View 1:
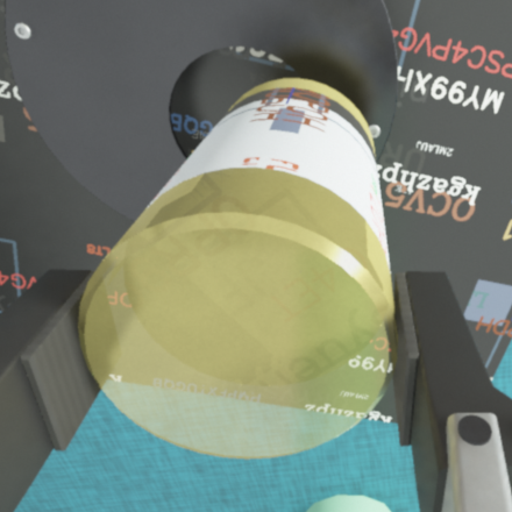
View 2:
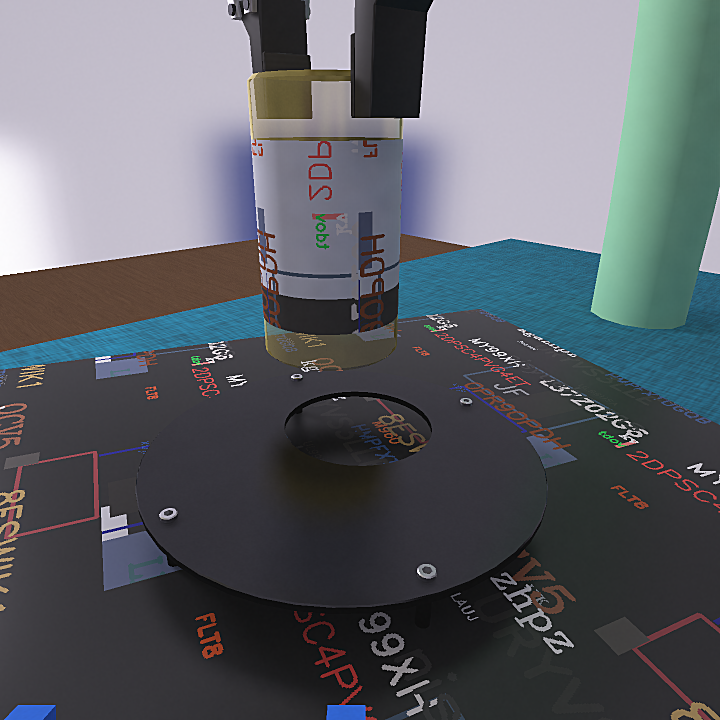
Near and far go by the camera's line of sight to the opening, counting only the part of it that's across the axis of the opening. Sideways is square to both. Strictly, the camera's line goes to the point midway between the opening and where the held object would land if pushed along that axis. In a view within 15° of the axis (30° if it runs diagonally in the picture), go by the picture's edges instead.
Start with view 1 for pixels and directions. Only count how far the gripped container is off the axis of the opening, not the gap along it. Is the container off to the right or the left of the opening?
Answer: It's off to the right.
